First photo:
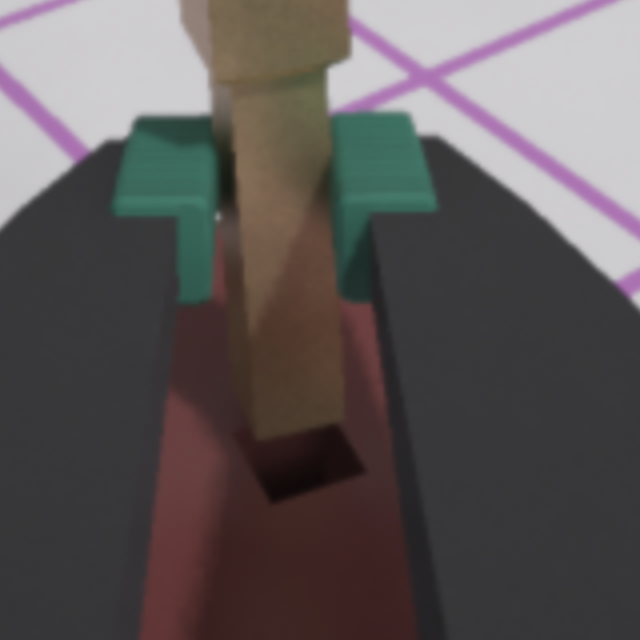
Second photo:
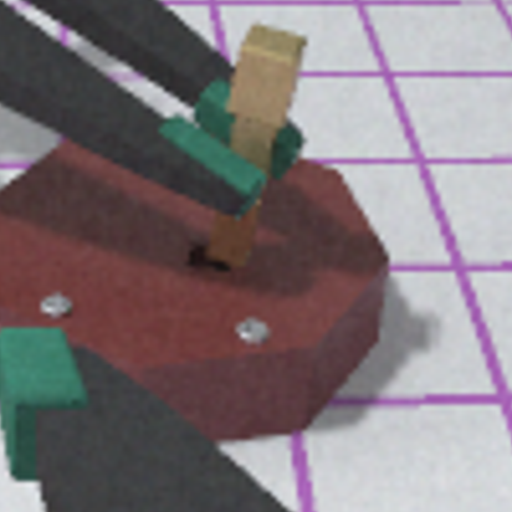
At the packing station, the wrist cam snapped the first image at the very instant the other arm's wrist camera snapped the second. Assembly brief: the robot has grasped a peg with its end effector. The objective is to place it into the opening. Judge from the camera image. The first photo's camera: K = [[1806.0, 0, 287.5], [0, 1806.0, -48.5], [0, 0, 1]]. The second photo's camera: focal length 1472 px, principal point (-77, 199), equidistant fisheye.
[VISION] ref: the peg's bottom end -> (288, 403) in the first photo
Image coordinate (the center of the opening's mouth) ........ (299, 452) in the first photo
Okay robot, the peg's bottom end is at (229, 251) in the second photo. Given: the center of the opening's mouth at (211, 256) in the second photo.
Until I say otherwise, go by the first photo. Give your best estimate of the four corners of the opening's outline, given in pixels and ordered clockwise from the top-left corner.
(231, 432), (325, 402), (368, 473), (270, 505)

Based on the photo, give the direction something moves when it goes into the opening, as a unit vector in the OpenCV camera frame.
[0.01, 0.86, 0.51]

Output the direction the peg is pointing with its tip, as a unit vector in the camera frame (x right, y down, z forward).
[0.05, 0.91, 0.40]

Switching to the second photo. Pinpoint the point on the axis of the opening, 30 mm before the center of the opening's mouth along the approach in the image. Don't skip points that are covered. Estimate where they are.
(218, 122)

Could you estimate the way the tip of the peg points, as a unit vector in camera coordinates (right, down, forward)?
[-0.06, 0.81, 0.58]

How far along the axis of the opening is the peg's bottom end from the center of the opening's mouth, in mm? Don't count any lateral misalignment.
2 mm

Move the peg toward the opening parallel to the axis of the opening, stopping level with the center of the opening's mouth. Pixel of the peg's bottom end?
(228, 260)

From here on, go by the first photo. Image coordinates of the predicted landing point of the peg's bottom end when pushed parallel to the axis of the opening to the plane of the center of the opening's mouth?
(288, 421)

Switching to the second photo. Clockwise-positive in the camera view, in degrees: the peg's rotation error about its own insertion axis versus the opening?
6.5°

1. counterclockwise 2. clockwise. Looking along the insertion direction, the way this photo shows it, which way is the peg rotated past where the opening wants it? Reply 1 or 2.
2

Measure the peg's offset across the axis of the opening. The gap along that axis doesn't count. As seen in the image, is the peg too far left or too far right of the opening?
Too far right

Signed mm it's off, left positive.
-3 mm

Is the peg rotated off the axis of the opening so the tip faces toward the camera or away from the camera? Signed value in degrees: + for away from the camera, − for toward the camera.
0.8

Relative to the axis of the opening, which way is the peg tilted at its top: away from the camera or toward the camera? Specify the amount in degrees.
Toward, 0.8 degrees

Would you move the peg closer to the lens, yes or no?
No

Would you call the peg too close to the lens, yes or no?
Yes

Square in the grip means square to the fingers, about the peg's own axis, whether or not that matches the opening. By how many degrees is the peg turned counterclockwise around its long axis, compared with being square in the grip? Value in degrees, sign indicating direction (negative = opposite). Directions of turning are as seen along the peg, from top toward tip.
15.7

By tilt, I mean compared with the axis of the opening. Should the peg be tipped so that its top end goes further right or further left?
left
